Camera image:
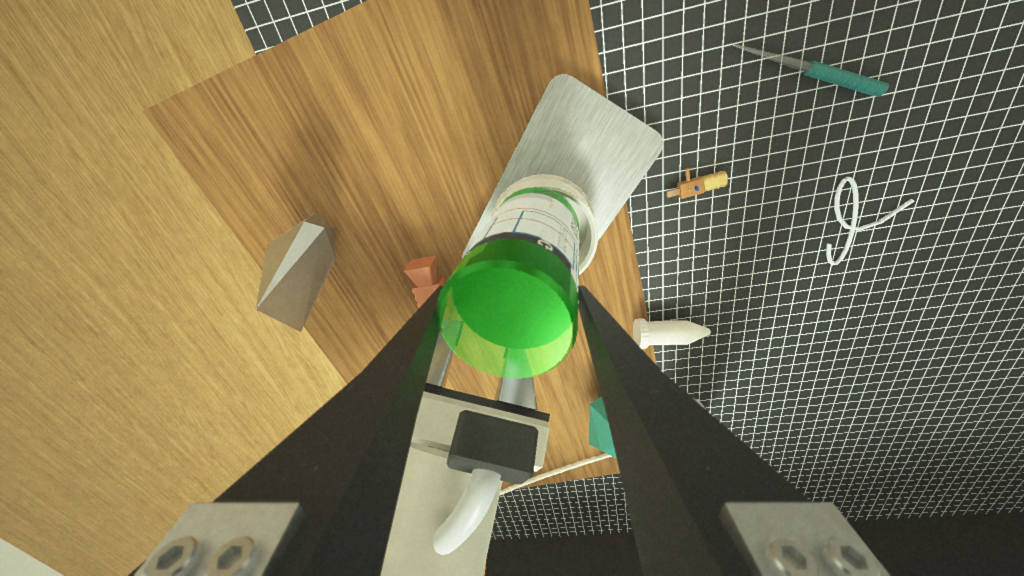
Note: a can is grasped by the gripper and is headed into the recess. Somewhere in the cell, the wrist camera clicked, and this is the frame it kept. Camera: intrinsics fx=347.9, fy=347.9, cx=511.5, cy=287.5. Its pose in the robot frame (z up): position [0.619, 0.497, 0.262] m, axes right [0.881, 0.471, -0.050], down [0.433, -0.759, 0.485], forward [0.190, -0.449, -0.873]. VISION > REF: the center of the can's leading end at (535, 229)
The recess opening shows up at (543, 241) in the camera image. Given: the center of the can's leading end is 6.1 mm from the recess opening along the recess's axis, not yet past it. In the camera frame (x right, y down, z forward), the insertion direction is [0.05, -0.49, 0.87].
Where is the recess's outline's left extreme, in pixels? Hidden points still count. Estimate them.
(495, 244)

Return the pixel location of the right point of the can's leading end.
(576, 228)

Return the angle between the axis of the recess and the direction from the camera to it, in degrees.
21.5

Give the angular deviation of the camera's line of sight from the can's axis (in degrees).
21.0

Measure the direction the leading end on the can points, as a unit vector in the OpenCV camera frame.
[0.17, -0.49, 0.85]

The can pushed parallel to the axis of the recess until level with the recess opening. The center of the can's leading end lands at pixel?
(535, 226)

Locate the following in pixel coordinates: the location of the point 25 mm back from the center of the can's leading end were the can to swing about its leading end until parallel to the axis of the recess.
(536, 244)

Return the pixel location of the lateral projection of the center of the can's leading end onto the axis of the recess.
(543, 244)

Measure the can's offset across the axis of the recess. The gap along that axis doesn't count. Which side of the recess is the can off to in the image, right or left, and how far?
Left, 4.3 mm

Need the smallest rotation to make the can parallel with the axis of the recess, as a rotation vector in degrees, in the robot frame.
[-4, 6, 0]

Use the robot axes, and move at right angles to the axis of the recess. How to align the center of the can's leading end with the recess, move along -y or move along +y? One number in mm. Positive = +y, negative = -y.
-6.5

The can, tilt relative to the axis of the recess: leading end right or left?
Right

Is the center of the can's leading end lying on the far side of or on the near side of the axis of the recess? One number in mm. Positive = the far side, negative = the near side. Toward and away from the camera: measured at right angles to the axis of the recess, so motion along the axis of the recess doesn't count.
-10.6

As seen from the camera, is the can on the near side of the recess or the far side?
near

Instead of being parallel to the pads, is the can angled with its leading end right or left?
Right

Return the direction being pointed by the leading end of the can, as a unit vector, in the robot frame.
[0.10, 0.07, -0.99]
